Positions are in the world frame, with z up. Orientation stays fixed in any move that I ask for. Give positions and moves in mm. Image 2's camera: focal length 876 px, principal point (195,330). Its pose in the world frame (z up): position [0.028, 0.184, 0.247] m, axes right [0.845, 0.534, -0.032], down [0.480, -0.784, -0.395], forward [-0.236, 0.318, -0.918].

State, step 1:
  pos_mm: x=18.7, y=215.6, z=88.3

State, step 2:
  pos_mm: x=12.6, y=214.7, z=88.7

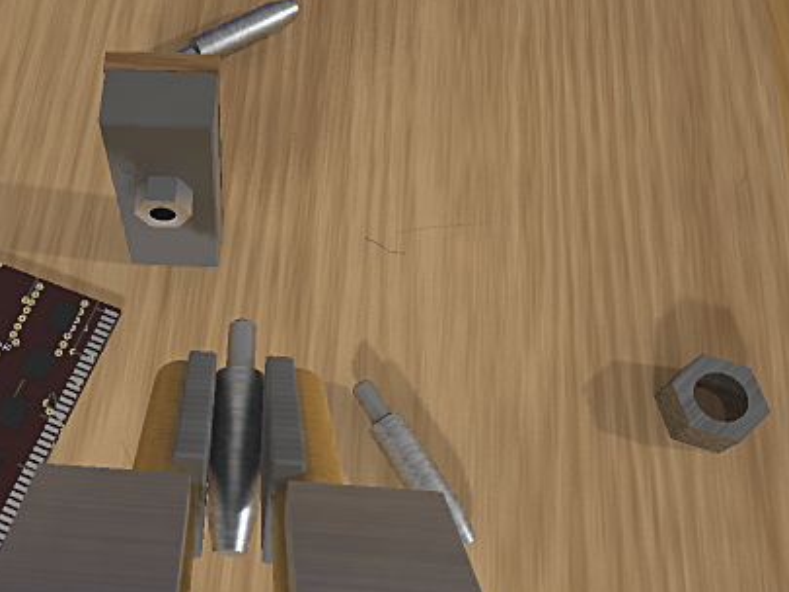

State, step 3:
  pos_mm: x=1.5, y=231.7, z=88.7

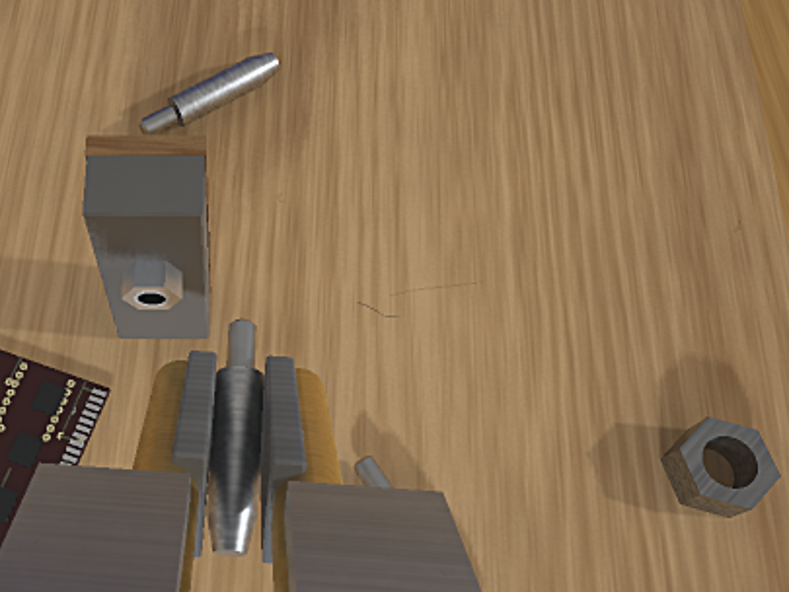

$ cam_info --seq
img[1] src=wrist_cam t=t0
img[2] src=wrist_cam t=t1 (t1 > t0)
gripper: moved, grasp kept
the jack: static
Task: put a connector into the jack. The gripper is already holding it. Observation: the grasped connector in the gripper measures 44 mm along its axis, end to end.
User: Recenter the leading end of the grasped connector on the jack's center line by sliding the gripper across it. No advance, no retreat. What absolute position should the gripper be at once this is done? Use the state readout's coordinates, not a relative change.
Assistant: x=-15.2, y=221.6, z=74.4
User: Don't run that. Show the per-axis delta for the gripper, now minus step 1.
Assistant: x=-17.2, y=16.1, z=0.4
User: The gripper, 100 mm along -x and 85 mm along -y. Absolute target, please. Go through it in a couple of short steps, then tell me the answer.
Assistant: Now at x=1.5, y=231.7, z=88.7
Move by x=-100.0, y=-85.0, z=0.0
x: 1.5 - 100.0 = -98.5
y: 231.7 - 85.0 = 146.7
z: 88.7 + 0.0 = 88.7
Answer: x=-98.5, y=146.7, z=88.7
